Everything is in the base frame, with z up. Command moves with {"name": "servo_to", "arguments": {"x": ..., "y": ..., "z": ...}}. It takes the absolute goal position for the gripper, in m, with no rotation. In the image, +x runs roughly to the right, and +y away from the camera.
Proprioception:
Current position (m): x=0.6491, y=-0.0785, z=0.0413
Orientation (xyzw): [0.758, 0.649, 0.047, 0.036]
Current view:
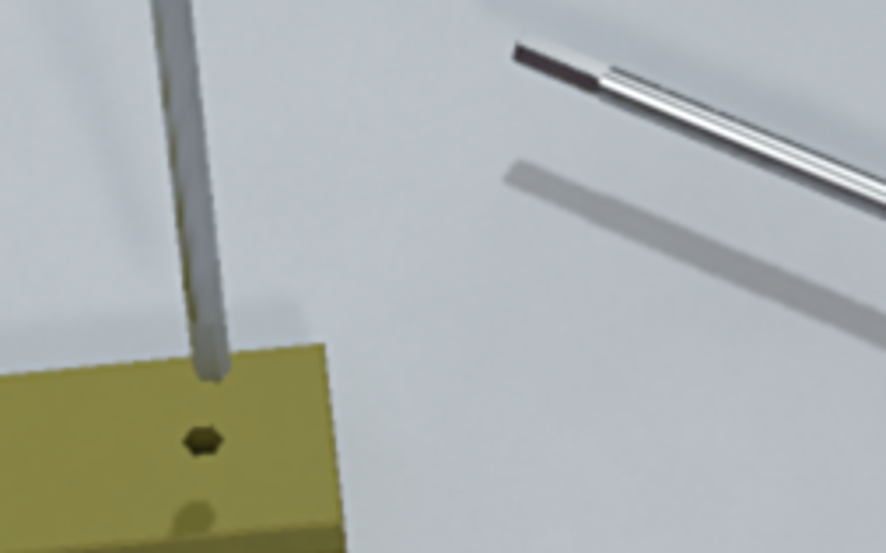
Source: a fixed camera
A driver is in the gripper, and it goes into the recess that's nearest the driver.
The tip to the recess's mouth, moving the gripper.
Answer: {"name": "servo_to", "arguments": {"x": 0.6476, "y": -0.0770, "z": 0.0296}}

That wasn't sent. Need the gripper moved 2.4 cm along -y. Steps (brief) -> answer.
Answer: Now at x=0.6491, y=-0.0785, z=0.0413
Move by x=0.0000, y=-0.0240, z=0.0000
x: 0.6491 + 0.0000 = 0.6491
y: -0.0785 - 0.0240 = -0.1025
z: 0.0413 + 0.0000 = 0.0413
Answer: {"name": "servo_to", "arguments": {"x": 0.6491, "y": -0.1025, "z": 0.0413}}
